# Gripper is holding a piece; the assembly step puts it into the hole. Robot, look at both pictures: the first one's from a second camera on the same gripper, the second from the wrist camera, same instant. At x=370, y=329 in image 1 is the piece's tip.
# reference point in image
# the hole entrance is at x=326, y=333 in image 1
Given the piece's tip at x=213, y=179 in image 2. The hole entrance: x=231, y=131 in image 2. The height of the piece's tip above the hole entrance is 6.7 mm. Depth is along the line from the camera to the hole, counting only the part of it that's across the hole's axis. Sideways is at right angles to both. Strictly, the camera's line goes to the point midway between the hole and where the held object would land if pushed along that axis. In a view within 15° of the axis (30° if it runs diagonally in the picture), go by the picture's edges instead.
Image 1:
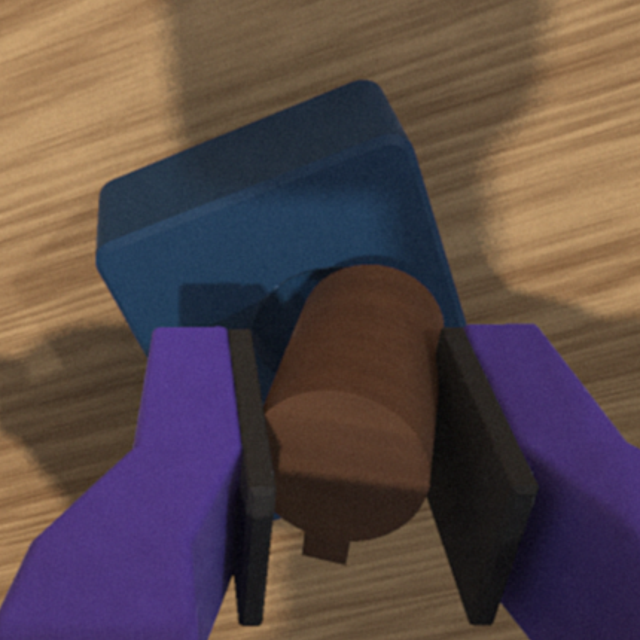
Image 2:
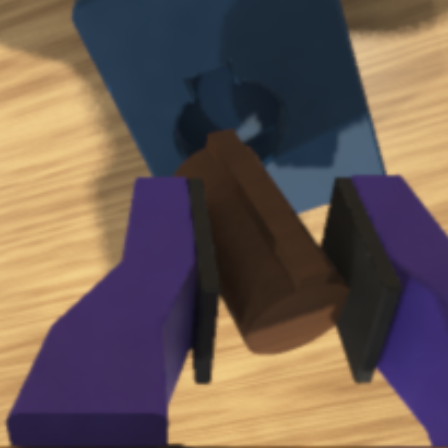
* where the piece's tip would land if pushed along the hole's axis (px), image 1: x=359, y=296
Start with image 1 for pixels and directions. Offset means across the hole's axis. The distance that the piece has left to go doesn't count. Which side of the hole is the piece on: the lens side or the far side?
the lens side
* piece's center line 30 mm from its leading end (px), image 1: x=335, y=468
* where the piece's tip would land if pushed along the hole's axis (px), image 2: x=209, y=157
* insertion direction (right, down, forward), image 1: [0.01, -0.60, 0.80]
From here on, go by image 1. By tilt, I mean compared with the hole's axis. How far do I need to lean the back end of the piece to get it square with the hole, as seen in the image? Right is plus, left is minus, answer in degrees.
14°
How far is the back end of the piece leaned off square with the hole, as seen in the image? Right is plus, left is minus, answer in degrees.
-14°
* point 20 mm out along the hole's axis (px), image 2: x=248, y=199
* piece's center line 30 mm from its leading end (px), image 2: x=299, y=321
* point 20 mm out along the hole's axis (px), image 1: x=356, y=440
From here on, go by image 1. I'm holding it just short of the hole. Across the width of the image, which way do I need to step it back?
To the left.
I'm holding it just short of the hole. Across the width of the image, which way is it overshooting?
To the right.
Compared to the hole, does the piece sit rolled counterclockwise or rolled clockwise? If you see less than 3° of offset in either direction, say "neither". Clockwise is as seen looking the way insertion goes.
clockwise
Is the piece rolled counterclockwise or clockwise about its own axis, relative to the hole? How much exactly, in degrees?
clockwise, 23°
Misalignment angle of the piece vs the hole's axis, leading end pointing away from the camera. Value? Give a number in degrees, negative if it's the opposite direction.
16
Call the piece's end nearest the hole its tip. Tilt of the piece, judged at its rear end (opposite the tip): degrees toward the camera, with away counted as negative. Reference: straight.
16°
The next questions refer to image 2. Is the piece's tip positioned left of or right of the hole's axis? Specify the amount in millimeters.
left, 4.8 mm
